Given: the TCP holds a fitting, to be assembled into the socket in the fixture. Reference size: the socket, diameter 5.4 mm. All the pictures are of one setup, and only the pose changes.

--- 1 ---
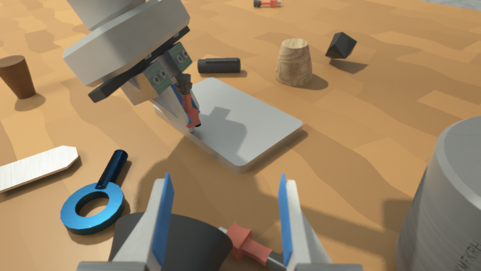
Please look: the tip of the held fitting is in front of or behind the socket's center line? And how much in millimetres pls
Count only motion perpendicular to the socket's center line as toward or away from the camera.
6.9 mm in front
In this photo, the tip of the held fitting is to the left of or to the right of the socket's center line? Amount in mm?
4.9 mm left

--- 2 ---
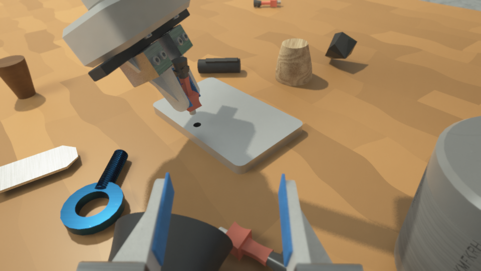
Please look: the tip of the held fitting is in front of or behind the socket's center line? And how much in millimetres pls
0.4 mm in front
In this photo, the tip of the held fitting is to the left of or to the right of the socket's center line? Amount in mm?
1.5 mm left

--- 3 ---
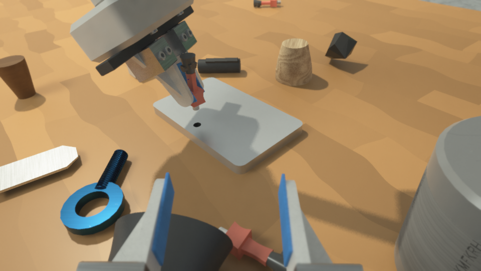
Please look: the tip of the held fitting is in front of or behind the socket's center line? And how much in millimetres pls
3.9 mm behind
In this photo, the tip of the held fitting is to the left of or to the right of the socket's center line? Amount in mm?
1.3 mm right

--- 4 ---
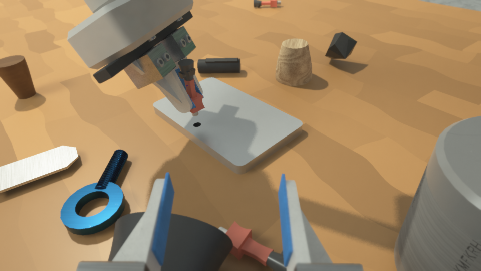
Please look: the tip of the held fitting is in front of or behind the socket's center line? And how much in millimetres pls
0.0 mm
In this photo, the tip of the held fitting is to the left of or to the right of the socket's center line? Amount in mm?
0.0 mm
